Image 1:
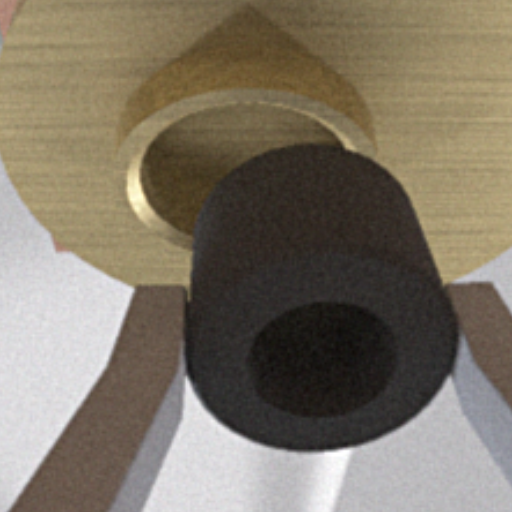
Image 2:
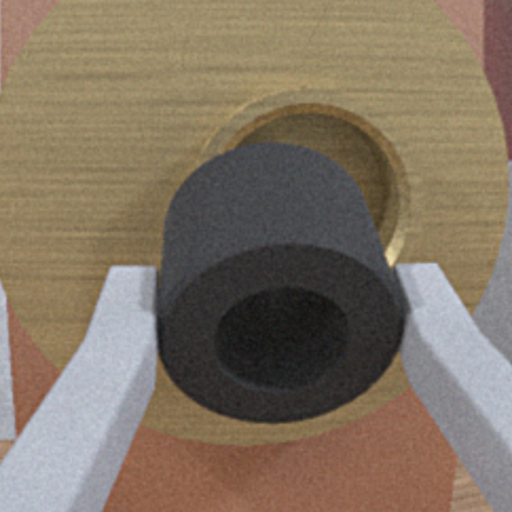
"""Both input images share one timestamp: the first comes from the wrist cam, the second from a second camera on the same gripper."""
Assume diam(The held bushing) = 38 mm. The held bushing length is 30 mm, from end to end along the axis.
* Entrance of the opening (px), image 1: (246, 189)
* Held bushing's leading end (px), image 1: (306, 246)
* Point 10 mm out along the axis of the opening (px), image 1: (247, 232)
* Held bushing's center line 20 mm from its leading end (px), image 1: (317, 318)
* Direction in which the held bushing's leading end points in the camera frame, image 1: [0.00, -0.43, 0.90]
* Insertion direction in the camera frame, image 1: [0.00, -0.73, 0.69]
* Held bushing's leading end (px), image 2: (267, 236)
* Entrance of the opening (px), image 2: (309, 208)
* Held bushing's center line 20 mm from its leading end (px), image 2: (276, 301)
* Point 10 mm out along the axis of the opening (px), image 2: (316, 217)
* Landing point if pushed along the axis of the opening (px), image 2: (260, 221)
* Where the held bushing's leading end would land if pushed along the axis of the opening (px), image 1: (301, 179)
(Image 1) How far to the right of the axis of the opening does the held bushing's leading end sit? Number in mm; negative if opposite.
10
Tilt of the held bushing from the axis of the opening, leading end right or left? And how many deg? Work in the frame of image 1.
1° left
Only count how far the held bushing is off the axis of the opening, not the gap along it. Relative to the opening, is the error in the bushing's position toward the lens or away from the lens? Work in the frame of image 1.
Toward the lens
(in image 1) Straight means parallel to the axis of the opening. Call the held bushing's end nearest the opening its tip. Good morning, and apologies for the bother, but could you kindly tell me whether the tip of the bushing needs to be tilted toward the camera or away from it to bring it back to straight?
Toward
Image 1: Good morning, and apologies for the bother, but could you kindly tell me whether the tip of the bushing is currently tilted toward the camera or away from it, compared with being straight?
Away
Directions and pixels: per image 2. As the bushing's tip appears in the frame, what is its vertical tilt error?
Tip tilted up
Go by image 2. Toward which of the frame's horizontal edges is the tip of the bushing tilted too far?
Toward the top edge
